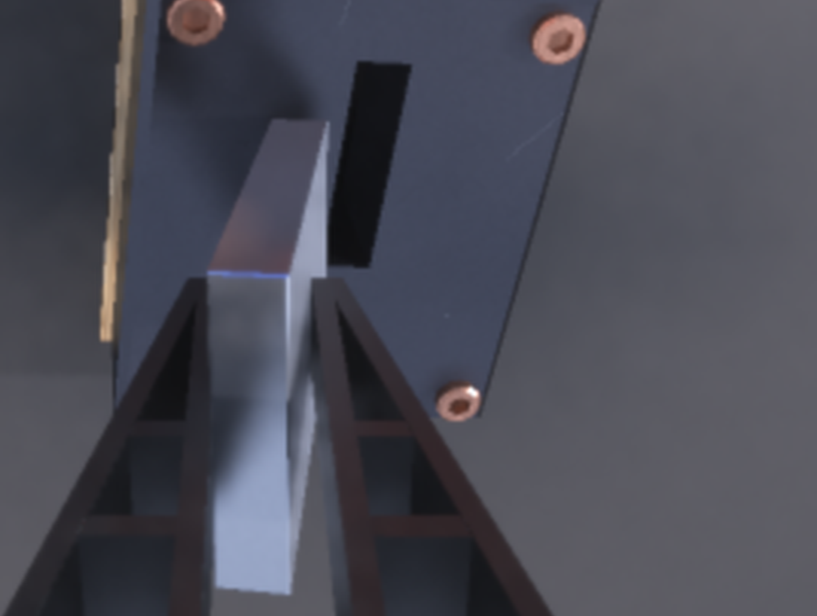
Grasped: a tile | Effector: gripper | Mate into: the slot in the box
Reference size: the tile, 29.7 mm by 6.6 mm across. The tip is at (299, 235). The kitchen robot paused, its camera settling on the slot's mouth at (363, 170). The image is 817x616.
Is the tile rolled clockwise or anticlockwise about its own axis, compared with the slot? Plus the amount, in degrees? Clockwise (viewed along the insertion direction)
Anticlockwise, 8°
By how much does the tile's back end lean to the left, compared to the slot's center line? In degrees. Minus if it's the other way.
+10
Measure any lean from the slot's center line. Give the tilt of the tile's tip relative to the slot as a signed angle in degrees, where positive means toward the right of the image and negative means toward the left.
+10°
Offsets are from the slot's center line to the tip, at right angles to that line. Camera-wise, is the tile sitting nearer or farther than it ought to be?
farther
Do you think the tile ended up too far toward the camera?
No
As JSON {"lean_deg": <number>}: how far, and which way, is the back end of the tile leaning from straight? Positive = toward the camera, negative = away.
{"lean_deg": 17}
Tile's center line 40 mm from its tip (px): (258, 404)
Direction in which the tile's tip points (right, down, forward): [0.16, -0.26, 0.95]
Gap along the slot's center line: 5.2 mm
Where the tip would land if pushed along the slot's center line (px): (292, 212)
